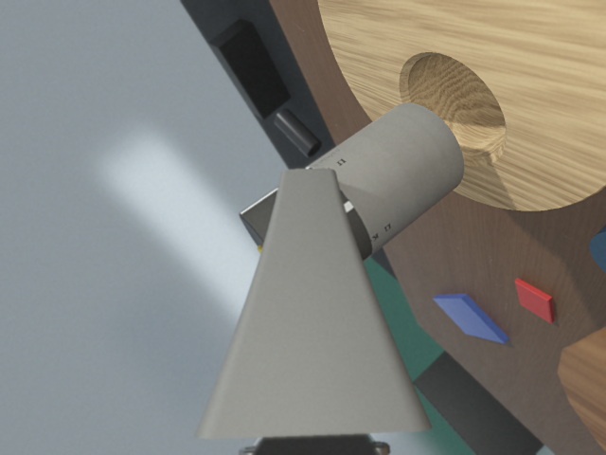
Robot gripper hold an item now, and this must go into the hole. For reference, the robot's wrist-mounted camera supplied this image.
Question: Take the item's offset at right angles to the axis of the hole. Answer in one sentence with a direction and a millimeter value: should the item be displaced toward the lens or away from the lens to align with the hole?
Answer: It should be displaced 10 mm toward the lens.
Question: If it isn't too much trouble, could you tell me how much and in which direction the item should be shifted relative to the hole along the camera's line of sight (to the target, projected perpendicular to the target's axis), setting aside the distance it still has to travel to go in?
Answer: 10 mm toward the camera
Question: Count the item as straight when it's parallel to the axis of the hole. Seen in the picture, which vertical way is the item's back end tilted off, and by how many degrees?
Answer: Up, 4°
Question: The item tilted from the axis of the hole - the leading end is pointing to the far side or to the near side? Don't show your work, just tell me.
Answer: Far side
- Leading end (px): (422, 149)
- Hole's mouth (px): (447, 114)
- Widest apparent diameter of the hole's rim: 120 px
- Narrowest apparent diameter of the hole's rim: 73 px
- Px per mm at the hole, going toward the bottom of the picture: 3.3
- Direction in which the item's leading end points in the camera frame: [0.78, -0.58, 0.24]
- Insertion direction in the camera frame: [0.75, -0.65, 0.11]
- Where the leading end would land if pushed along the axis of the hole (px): (439, 134)
